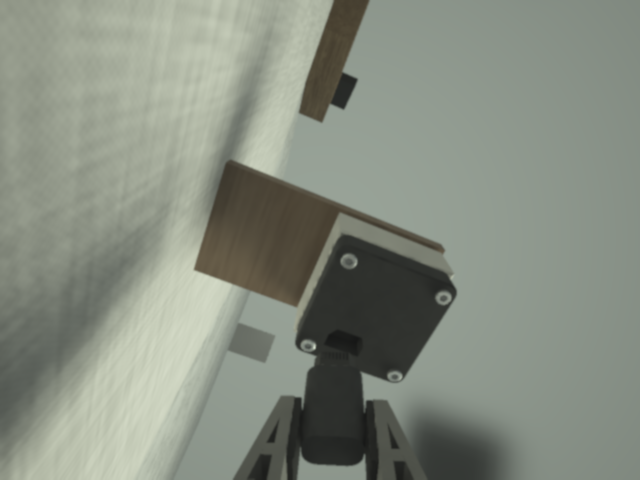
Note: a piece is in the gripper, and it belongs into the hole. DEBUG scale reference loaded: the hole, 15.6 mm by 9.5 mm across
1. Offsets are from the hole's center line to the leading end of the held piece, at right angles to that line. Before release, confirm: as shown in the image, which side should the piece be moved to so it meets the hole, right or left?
Right
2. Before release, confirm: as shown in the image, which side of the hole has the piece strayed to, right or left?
Left
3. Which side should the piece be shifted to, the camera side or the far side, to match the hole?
The far side, 4 mm.
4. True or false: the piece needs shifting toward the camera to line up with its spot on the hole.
False
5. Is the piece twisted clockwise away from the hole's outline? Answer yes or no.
No
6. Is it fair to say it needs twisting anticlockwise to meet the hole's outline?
No
